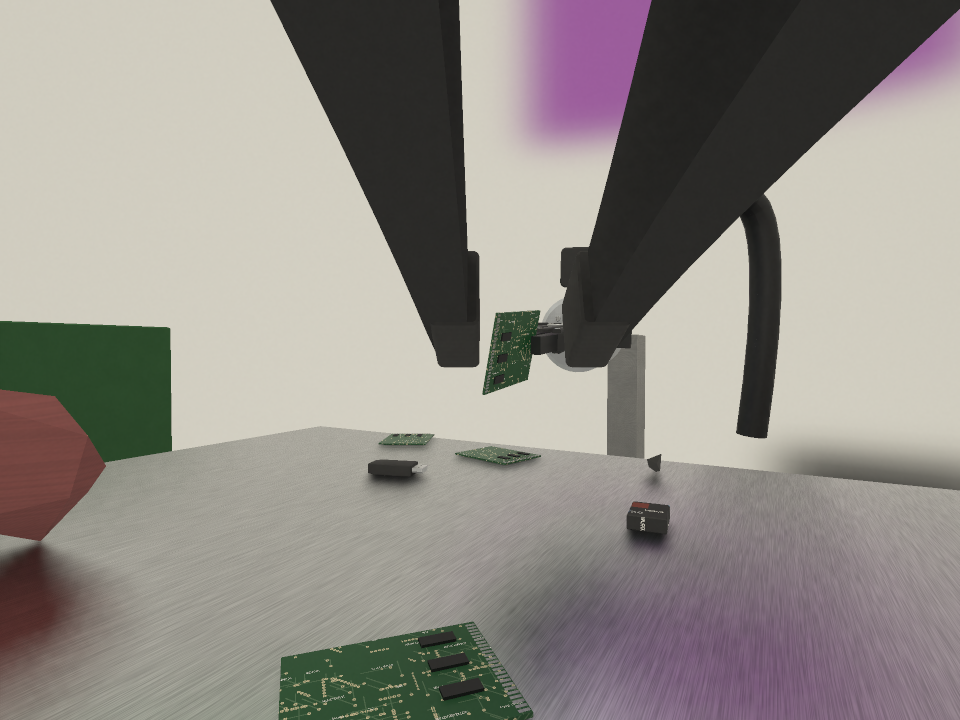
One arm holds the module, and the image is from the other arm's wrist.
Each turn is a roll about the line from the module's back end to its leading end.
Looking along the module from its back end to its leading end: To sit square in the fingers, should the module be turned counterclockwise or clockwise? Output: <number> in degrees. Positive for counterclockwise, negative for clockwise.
-9.9
